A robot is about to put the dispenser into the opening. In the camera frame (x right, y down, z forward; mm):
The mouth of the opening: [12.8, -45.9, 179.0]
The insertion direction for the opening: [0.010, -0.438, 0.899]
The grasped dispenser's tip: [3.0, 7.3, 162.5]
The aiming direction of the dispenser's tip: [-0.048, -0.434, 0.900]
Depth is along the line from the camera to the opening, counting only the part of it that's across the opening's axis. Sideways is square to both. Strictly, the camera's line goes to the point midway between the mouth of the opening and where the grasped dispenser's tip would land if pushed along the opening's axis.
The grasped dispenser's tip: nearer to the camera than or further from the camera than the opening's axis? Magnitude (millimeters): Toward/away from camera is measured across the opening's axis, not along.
further, 39.4 mm
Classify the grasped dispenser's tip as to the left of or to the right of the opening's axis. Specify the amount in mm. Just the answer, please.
left, 13.8 mm
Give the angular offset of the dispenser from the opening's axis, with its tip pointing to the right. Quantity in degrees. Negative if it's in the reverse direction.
-3
